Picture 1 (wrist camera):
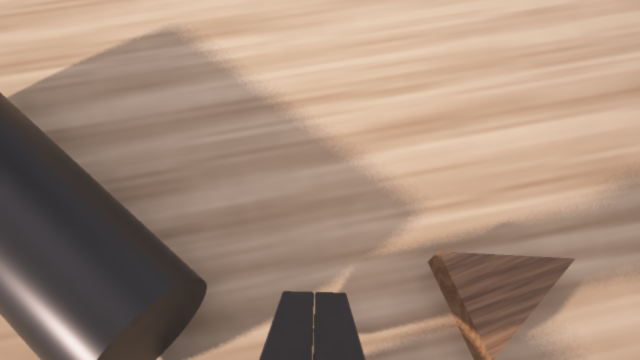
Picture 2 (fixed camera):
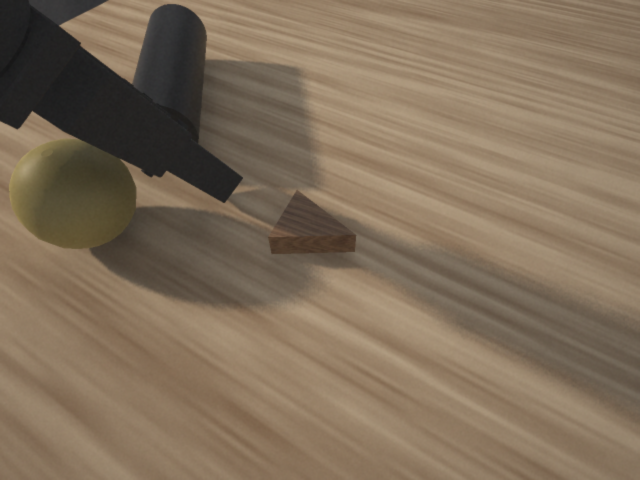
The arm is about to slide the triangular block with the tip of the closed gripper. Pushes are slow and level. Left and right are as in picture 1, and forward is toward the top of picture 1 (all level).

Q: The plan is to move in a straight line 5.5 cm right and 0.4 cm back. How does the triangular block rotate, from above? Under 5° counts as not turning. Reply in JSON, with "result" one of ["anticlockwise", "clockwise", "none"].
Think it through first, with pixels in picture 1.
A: The push goes from (313, 320) to (505, 335).
In picture 1, it goes mostly right.
The center of mass is at (493, 292).
The push's line passes below the center of mass.
Pushing right, below the center of mass, turns it counterclockwise.
Answer: {"result": "anticlockwise"}
